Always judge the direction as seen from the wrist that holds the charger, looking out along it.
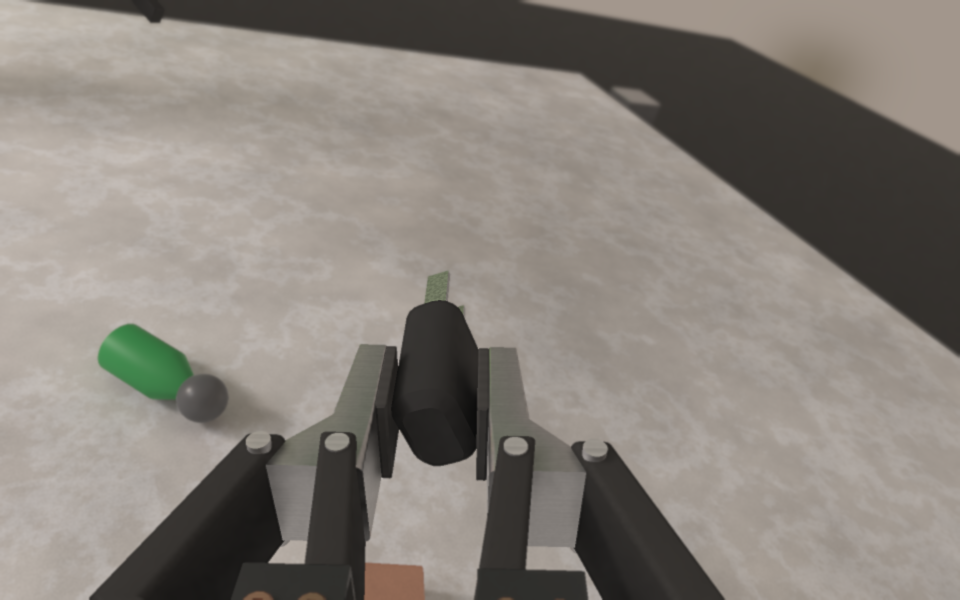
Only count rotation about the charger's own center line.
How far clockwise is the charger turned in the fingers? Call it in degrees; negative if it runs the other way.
-20
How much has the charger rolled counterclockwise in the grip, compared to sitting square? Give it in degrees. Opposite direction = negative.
20
